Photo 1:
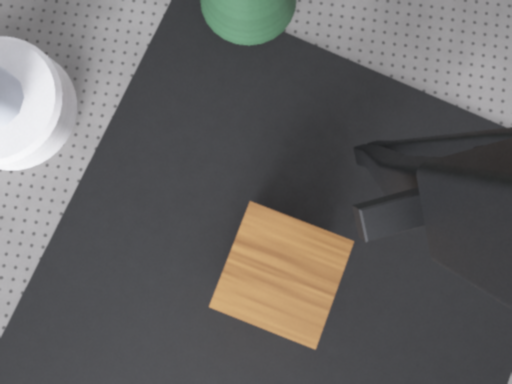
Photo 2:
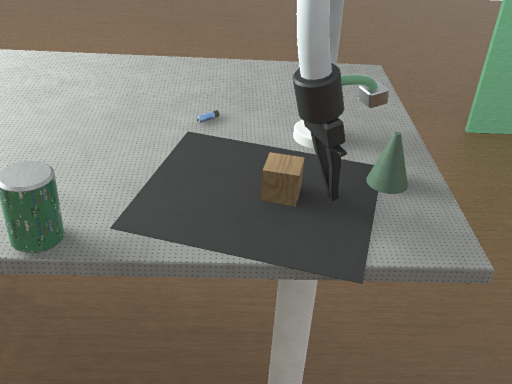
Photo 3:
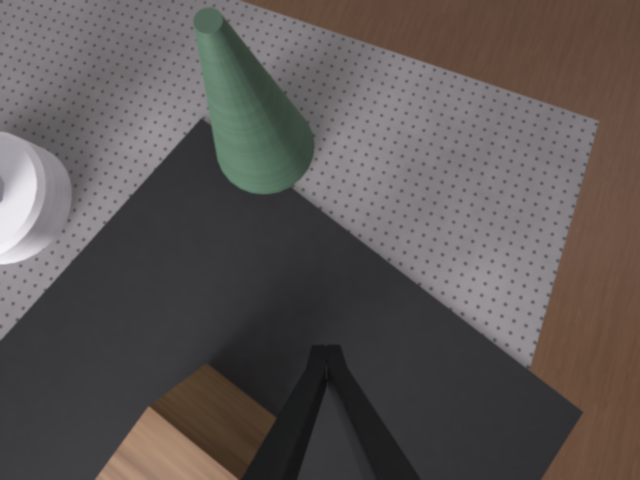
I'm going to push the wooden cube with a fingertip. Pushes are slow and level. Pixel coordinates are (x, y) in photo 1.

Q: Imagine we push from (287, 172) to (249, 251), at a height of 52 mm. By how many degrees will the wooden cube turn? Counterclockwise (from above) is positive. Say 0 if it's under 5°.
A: 36
